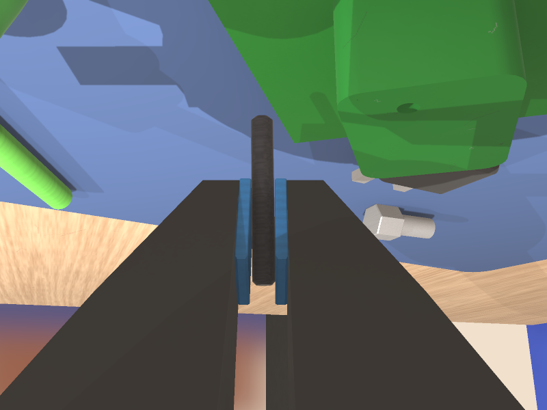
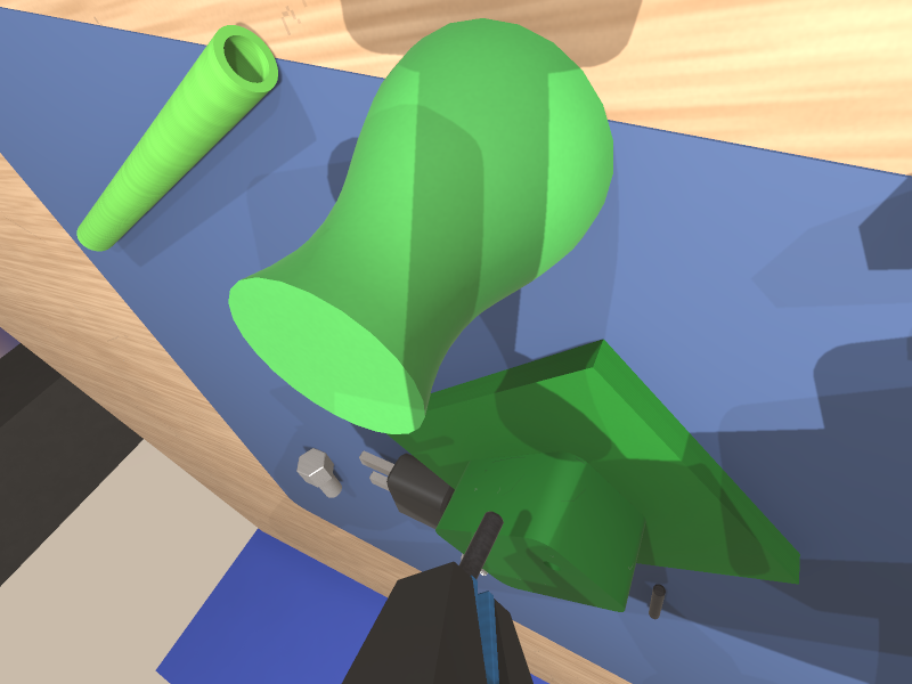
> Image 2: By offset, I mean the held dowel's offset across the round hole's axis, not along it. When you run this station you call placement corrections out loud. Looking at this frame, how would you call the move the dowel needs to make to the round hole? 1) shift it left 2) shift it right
2

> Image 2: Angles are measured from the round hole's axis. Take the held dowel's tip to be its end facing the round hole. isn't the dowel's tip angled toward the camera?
yes

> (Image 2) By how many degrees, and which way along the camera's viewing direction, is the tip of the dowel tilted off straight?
3° toward the camera

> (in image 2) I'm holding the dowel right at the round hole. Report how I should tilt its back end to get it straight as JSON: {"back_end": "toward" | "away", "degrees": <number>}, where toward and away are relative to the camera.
{"back_end": "toward", "degrees": 3}

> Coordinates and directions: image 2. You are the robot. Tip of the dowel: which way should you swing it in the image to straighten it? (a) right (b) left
b

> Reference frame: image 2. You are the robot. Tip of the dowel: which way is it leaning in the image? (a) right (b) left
a

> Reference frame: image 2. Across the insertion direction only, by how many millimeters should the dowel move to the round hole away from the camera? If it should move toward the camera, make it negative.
+26.9 mm
